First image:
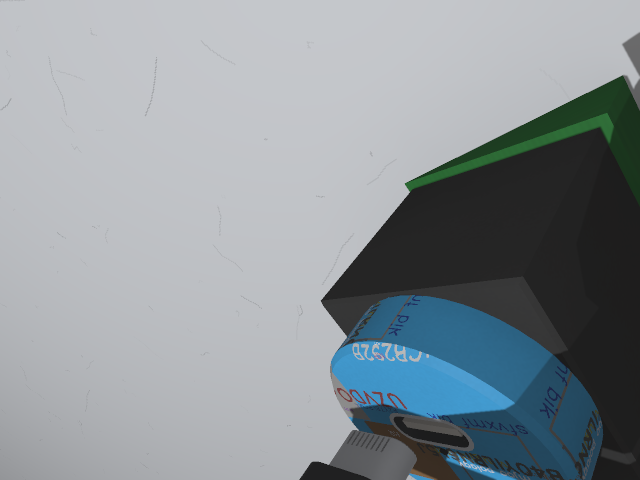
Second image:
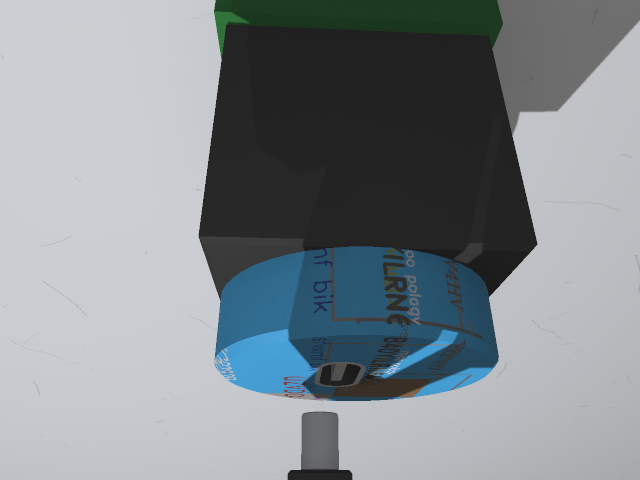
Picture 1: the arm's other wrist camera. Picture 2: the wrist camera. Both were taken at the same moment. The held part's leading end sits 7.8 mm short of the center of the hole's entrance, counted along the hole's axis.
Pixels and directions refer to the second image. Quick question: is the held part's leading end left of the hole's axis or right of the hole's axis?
Left
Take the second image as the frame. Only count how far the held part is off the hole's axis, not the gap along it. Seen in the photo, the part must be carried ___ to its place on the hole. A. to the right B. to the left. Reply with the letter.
A
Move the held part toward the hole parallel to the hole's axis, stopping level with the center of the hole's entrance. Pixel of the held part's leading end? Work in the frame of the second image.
[320, 382]
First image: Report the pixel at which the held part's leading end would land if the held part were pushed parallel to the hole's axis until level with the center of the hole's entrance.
[398, 416]
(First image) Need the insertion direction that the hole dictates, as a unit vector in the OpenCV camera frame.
[0.56, -0.61, 0.56]
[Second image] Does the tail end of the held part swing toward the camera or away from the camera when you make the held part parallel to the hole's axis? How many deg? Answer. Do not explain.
Toward, 2 degrees
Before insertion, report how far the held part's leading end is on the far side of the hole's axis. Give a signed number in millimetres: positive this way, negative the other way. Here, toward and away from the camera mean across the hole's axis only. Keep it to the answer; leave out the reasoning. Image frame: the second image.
6
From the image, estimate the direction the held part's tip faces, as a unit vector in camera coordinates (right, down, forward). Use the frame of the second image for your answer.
[0.00, -0.90, 0.44]
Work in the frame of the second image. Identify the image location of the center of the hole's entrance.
[339, 375]
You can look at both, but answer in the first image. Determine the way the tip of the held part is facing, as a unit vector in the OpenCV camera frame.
[0.58, -0.62, 0.53]
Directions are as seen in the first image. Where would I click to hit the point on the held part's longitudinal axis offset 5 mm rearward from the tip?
[371, 463]
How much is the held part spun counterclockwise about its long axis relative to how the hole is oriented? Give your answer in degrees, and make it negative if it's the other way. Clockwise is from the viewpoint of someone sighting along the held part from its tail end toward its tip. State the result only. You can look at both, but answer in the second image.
3
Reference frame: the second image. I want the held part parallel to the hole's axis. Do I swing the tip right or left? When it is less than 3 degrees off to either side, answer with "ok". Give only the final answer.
ok
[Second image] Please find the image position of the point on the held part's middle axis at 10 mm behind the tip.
[320, 466]
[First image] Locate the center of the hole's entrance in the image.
[429, 431]
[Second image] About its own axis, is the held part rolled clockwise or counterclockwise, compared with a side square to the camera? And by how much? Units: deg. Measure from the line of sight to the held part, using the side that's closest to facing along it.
0 degrees
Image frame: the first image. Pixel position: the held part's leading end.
[382, 444]
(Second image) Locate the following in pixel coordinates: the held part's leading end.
[320, 417]
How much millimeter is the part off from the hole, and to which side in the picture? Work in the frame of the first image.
7 mm to the left
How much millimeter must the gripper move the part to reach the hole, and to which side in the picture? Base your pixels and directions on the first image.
7 mm to the right
